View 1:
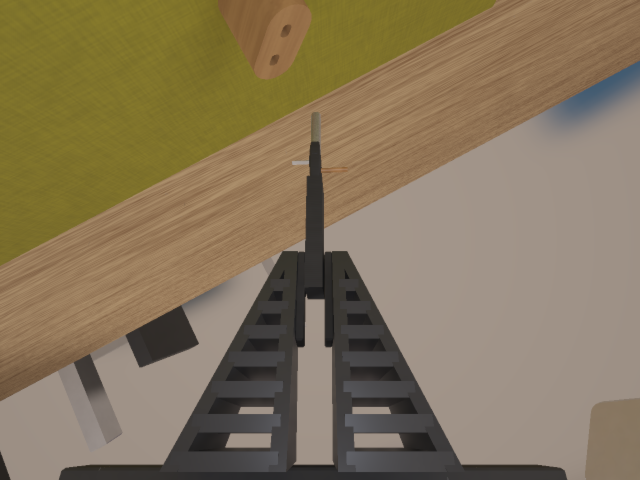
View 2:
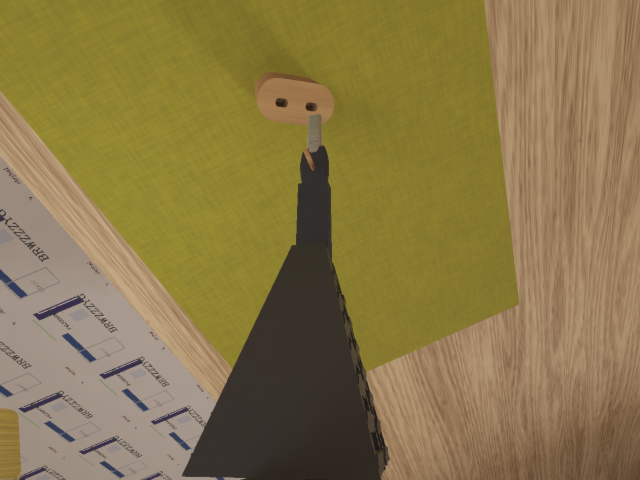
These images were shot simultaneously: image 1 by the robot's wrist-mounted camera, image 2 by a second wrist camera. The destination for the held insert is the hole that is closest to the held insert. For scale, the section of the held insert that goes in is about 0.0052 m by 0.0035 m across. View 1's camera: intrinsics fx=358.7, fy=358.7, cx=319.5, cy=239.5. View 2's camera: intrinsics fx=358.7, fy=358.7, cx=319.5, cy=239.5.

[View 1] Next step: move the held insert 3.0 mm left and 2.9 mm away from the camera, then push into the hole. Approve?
Not yet. Swing the held insert's tail end 21° right and 27° away from the camera, pivoting on its tip. Twist it 27° clockwise, as seen from its tail end. Then make that move, and slide it straight in.
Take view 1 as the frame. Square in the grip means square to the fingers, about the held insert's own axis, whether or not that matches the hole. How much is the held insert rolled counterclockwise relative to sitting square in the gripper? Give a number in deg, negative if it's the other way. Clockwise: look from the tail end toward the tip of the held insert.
4
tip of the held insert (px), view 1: (316, 117)
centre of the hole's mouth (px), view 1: (274, 60)
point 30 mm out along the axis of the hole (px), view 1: (309, 121)
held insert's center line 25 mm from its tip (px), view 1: (315, 168)
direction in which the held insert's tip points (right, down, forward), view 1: [0.00, -0.88, 0.48]
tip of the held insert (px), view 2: (315, 117)
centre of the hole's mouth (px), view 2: (311, 107)
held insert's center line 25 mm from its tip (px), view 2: (314, 169)
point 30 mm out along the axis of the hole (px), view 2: (324, 119)
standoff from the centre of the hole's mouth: 31.2 mm
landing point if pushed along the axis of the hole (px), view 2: (302, 105)
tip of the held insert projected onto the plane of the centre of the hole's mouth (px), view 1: (278, 51)
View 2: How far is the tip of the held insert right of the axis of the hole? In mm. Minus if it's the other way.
-4.1
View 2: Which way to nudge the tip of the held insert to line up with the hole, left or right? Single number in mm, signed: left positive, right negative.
-4.1
